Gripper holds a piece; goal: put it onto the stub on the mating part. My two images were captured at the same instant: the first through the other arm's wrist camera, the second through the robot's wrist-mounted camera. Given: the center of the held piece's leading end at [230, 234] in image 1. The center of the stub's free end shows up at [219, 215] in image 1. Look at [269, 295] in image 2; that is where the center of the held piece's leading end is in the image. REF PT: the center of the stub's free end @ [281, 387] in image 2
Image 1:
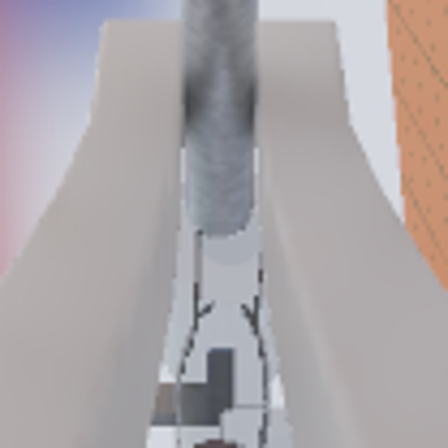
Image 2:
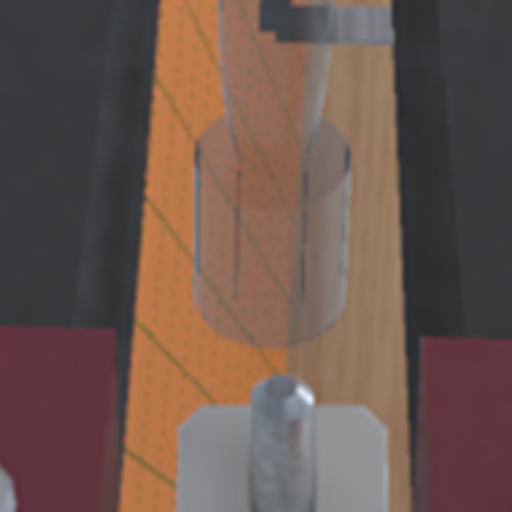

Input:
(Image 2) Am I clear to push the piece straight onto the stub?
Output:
Not yet. Shift the piece 1 mm to the right and 3 mm toward the viewer. Then push it straight on.
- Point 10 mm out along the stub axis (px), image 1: [219, 282]
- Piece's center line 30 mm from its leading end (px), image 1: [220, 420]
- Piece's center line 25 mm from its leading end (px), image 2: [274, 44]
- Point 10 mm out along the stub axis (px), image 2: [280, 289]
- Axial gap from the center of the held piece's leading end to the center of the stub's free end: 7 mm
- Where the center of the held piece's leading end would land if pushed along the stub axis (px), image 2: [270, 364]
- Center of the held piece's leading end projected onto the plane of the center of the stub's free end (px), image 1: [231, 185]

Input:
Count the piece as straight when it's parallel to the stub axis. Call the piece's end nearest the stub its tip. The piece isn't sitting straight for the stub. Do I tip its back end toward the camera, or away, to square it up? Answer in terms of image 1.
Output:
Away

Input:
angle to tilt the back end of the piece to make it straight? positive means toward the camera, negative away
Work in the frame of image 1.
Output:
-2°
